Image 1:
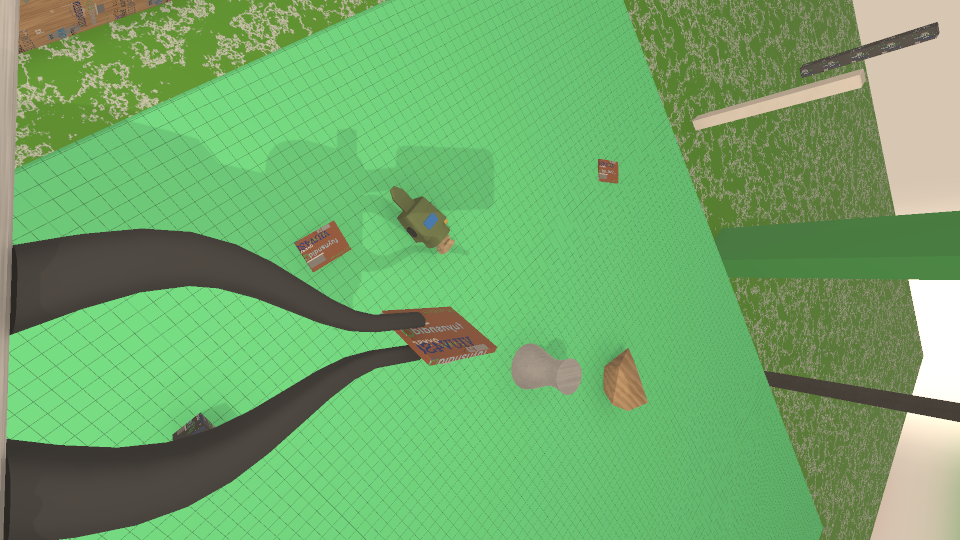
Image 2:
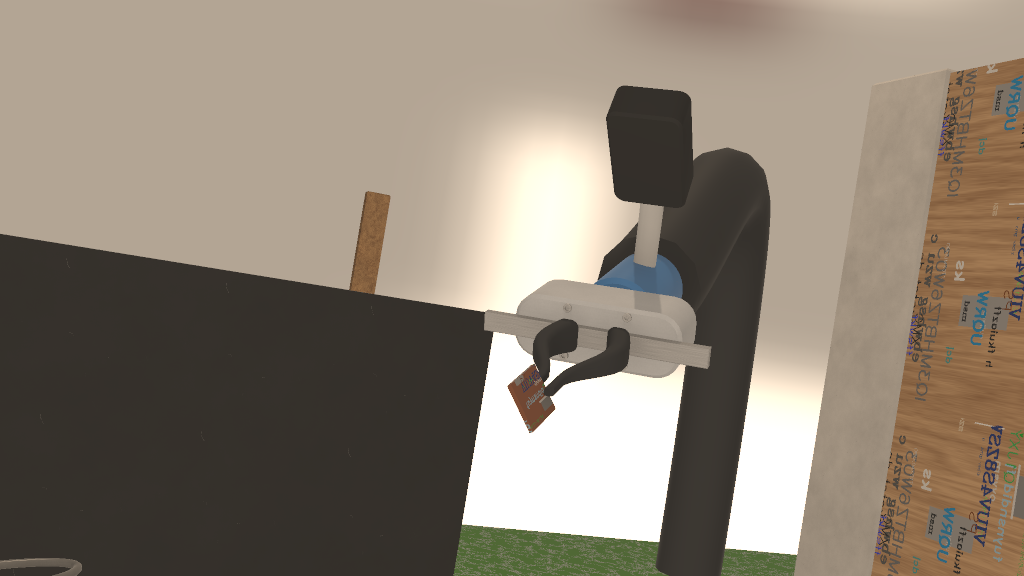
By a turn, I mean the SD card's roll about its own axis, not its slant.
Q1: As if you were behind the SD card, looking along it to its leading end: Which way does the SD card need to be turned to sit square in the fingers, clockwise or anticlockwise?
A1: anticlockwise

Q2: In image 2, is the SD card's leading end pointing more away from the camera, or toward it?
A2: toward
